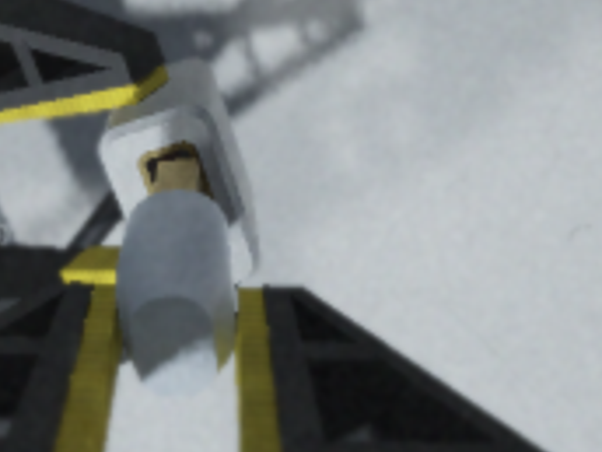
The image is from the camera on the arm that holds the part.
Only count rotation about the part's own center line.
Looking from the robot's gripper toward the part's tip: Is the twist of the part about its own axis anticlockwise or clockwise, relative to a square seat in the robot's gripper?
anticlockwise
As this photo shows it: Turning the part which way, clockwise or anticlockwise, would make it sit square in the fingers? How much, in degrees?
7 deg clockwise
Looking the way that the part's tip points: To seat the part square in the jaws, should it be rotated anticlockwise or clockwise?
clockwise
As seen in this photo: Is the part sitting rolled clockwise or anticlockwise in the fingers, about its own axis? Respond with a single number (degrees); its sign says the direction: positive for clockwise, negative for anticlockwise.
-7
